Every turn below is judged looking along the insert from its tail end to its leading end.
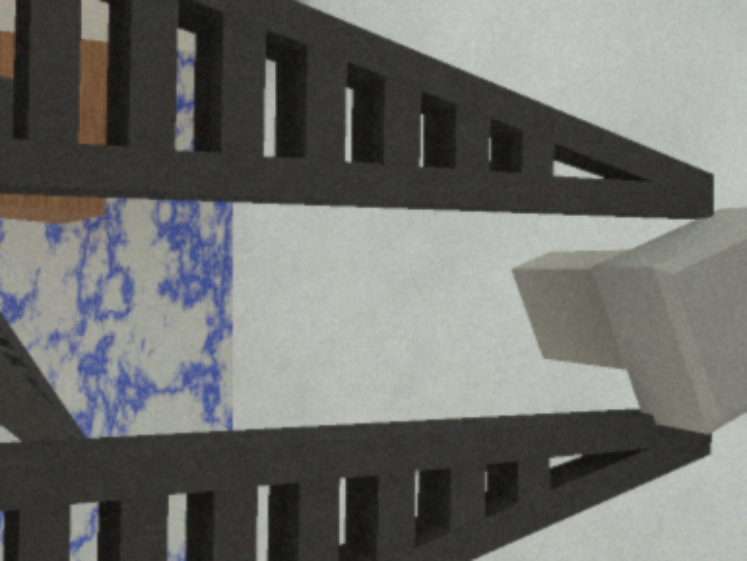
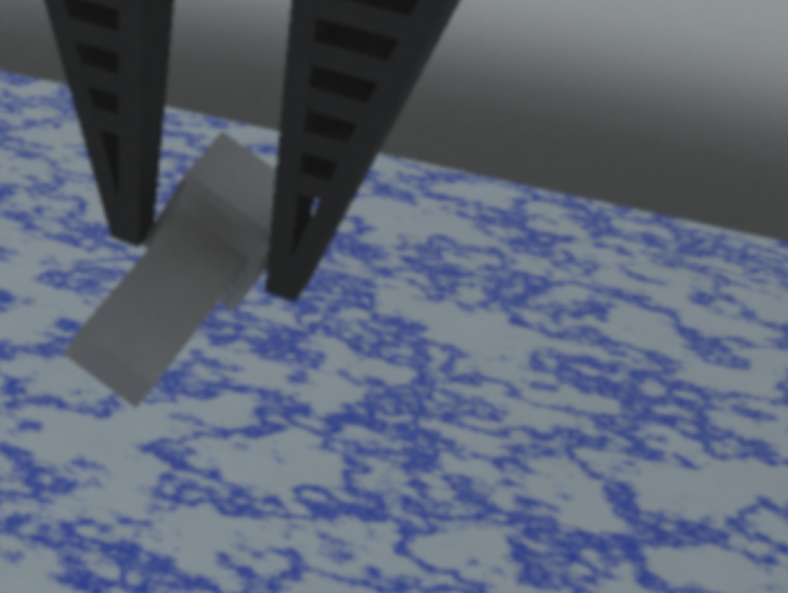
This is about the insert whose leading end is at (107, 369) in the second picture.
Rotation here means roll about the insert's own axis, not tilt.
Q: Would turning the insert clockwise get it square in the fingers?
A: yes
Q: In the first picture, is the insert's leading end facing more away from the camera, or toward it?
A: away
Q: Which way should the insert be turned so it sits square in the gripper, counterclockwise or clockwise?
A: clockwise
